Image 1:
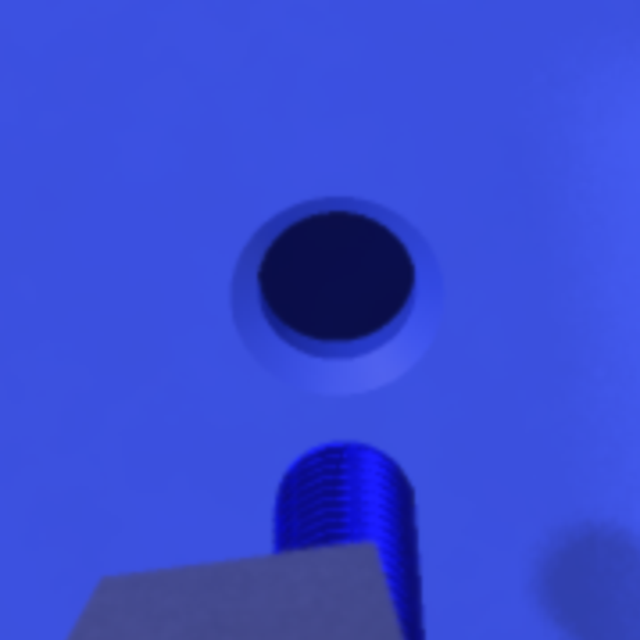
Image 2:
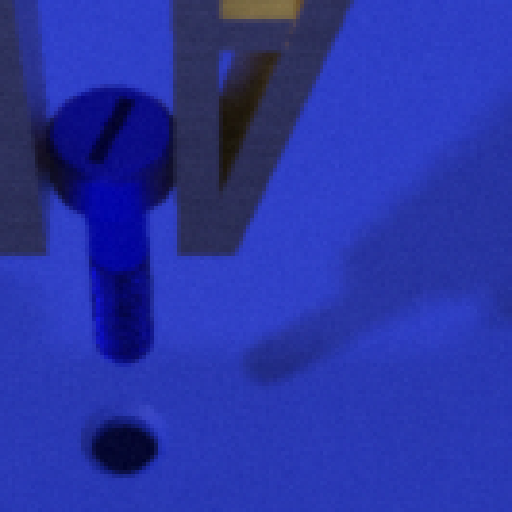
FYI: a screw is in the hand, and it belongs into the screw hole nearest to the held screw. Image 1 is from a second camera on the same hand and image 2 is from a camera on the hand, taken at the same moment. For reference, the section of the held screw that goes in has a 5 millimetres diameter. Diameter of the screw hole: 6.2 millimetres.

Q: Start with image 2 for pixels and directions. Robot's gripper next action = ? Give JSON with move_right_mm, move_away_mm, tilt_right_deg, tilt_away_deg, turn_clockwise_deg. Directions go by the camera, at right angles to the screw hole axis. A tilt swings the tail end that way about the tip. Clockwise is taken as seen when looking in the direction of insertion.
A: {"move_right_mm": -0.6, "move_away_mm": 0.1, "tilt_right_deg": 0, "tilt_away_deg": 0, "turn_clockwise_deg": 0}
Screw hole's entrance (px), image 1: [337, 296]
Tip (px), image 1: [344, 502]
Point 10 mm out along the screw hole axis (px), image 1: [341, 407]
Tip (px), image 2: [124, 341]
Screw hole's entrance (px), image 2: [124, 438]
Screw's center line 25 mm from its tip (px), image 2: [112, 155]
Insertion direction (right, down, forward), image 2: [0.01, 0.56, 0.83]
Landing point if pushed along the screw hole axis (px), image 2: [131, 439]
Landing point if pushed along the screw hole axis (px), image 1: [338, 310]
